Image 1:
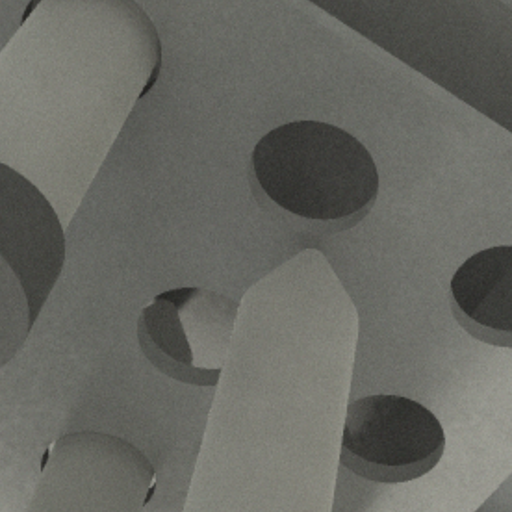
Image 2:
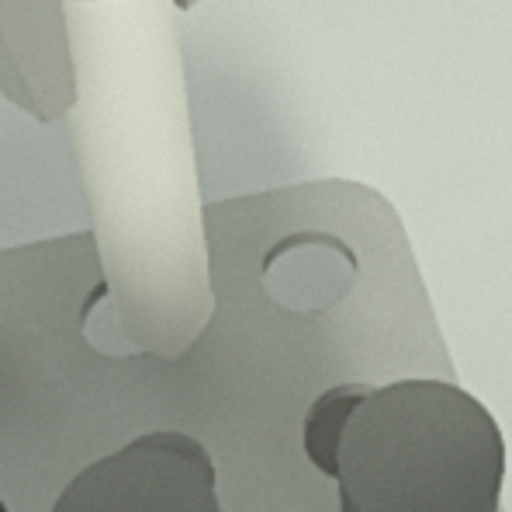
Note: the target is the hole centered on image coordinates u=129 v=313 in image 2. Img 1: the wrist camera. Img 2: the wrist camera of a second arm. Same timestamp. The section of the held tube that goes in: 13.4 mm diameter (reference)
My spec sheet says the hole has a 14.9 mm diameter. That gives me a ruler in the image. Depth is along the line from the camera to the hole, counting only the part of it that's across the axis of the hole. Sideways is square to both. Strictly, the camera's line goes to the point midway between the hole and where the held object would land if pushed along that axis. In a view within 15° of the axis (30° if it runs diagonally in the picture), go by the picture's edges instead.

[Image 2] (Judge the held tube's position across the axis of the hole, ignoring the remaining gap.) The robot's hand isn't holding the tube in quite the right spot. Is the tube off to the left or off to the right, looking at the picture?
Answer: It's off to the right.

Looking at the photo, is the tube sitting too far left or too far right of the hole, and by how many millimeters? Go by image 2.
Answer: Too far right, 4 mm

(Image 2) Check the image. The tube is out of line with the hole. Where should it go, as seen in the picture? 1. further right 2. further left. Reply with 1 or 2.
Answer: 2

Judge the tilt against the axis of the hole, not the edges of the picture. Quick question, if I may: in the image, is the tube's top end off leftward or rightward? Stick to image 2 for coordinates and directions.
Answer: It is off 1.9° rightward.

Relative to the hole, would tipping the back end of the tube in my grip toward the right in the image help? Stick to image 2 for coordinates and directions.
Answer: No

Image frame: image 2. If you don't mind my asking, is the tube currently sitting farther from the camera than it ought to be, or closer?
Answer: closer
